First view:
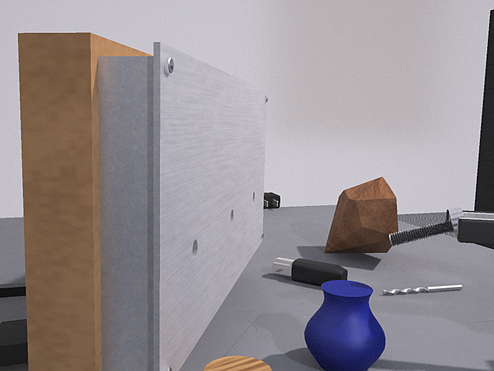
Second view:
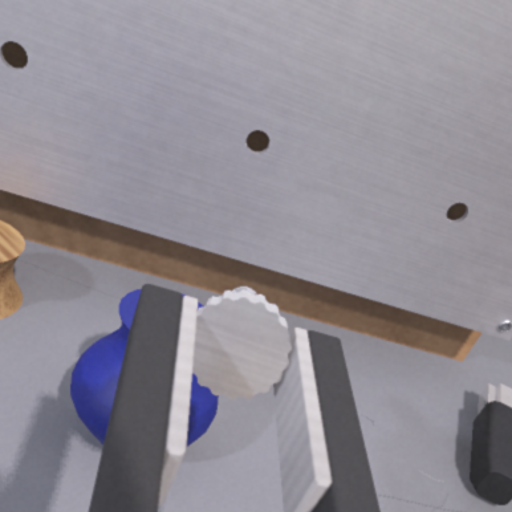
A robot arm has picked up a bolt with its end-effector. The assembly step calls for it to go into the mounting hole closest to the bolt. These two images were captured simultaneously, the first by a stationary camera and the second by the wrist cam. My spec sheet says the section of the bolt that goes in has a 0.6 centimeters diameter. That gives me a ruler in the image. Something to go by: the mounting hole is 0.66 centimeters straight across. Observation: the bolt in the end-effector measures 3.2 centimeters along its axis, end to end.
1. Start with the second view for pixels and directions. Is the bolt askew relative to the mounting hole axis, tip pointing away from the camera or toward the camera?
Away

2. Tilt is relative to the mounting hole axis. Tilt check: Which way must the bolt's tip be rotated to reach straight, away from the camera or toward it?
The tip must be rotated 21° toward the camera.

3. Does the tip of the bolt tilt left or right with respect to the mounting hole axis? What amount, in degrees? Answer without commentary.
Right, 1°

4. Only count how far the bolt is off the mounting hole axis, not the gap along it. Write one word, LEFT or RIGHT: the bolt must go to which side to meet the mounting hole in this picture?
RIGHT

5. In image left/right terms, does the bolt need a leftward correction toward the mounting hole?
No

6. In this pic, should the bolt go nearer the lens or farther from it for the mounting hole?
Nearer

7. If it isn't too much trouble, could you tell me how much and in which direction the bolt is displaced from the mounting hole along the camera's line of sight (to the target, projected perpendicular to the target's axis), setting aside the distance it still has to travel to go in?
4 mm away from the camera

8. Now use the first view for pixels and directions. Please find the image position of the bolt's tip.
(390, 240)

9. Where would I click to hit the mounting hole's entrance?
(232, 216)

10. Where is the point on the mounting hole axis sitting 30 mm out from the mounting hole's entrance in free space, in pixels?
(295, 220)

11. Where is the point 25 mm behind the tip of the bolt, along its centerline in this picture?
(448, 226)

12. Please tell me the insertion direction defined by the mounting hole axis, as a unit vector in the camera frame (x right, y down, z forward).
[-0.98, -0.05, 0.17]

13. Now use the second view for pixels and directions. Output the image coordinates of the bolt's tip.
(243, 302)

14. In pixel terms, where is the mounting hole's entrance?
(257, 142)

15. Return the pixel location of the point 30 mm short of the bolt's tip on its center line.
(238, 345)

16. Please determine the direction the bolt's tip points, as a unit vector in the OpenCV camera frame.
[-0.04, -0.29, 0.96]

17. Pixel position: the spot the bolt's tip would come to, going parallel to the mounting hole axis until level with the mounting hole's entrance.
(239, 159)

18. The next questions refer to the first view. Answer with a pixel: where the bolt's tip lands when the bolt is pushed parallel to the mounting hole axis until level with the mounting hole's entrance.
(230, 230)

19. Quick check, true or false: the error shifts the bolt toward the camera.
True

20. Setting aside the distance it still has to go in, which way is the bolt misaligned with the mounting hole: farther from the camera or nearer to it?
Nearer
